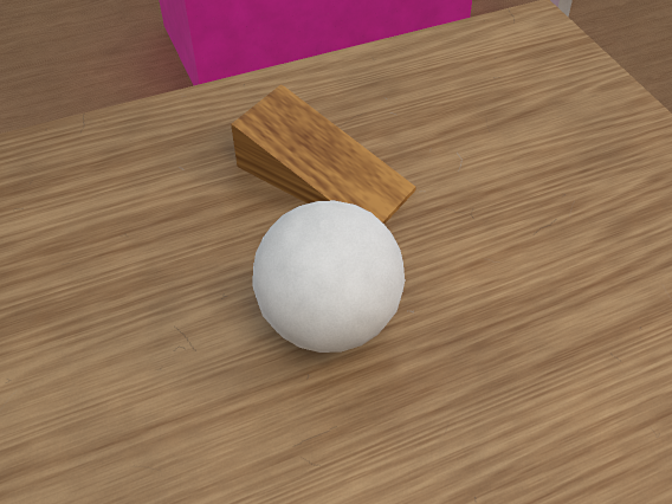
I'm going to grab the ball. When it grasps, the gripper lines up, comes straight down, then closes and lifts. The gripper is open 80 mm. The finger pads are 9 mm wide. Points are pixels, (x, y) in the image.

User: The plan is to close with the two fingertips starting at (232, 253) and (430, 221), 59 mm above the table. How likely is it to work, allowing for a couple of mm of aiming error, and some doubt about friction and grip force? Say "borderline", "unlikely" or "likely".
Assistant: unlikely
